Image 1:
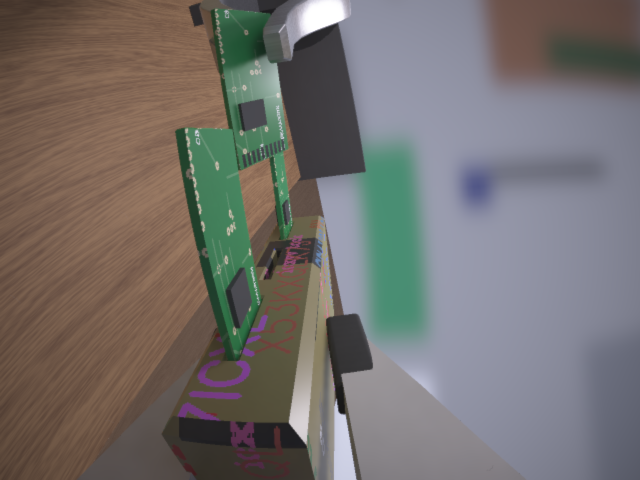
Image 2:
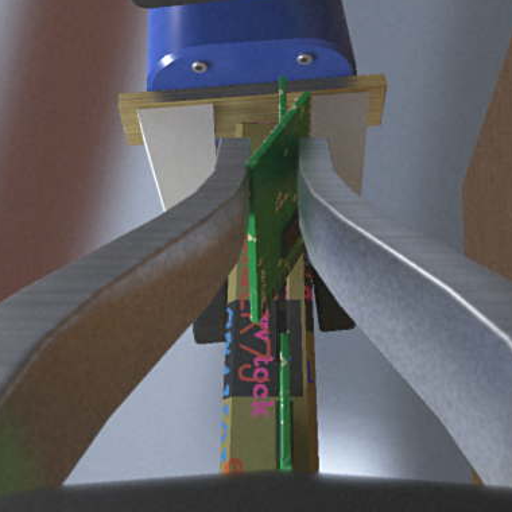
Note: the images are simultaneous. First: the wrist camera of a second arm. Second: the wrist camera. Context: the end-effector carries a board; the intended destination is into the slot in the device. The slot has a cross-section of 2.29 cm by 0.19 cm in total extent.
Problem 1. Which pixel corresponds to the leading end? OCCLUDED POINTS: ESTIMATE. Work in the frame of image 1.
(264, 158)
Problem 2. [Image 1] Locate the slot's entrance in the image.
(272, 261)
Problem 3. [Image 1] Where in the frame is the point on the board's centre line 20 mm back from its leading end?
(254, 91)
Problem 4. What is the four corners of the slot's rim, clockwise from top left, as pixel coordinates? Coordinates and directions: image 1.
(275, 248), (281, 248), (269, 278), (261, 278)
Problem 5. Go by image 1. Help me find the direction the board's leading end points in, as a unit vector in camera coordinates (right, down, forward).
[0.11, 0.87, 0.49]
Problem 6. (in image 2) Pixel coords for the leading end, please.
(280, 281)
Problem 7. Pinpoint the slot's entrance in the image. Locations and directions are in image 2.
(282, 311)
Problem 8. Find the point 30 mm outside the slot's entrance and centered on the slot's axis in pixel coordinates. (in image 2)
(283, 250)
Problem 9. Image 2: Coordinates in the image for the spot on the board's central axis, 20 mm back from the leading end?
(280, 217)
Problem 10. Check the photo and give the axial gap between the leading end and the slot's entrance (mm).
29.4
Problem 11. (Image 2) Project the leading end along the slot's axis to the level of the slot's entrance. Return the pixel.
(280, 340)
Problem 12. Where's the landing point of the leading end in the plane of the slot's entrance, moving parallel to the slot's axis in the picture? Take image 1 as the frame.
(278, 253)
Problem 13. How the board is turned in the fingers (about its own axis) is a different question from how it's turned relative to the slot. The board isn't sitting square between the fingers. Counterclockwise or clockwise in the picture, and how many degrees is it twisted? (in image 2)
Clockwise, 28°
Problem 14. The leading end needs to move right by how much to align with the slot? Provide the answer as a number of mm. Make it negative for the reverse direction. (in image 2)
0.6
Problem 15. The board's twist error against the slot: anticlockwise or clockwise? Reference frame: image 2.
The twist error is clockwise.
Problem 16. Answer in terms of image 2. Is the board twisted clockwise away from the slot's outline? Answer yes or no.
Yes
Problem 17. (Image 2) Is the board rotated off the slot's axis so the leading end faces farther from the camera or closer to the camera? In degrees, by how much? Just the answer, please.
10° closer
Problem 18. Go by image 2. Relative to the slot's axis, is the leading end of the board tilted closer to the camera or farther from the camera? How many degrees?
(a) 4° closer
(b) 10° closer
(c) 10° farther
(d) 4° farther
b
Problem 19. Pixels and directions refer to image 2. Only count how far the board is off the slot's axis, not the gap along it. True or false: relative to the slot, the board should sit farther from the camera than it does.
True
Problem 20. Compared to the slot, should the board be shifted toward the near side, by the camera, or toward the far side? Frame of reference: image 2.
Toward the far side, 7.0 mm.
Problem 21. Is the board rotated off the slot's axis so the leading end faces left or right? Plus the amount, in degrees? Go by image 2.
1° right
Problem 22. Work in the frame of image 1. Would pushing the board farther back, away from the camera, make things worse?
Yes
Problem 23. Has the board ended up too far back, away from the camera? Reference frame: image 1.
Yes
